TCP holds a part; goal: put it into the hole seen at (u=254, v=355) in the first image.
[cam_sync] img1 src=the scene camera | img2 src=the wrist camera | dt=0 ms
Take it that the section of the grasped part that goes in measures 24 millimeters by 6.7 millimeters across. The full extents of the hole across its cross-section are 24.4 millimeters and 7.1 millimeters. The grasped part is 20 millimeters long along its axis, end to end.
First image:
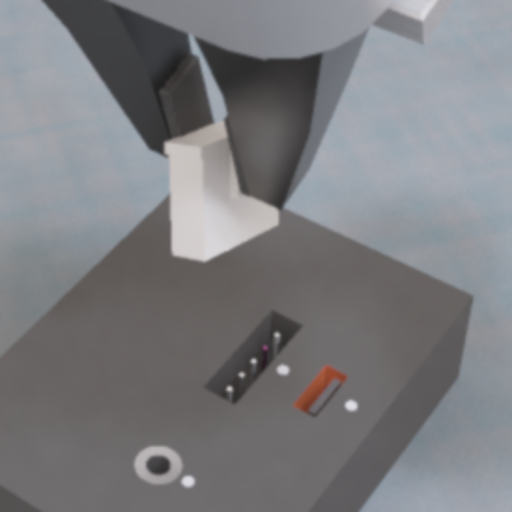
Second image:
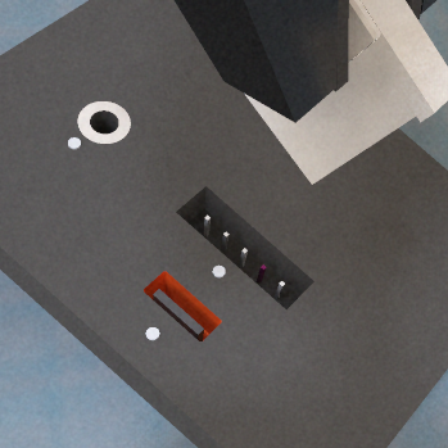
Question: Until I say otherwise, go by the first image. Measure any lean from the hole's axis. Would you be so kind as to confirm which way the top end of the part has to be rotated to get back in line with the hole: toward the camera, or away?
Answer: Toward

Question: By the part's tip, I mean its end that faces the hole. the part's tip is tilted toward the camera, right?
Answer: yes

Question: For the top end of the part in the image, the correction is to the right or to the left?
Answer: right

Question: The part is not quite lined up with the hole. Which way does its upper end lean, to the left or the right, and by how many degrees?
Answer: To the left, 4°

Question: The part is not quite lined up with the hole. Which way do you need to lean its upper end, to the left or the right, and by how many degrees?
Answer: To the right, 4°

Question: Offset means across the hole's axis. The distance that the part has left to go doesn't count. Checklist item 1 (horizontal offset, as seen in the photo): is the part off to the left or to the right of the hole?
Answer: Left

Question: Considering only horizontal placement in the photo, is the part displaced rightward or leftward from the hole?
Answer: It's displaced leftward.

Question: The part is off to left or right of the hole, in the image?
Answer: Left

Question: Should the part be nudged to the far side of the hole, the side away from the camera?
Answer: Yes
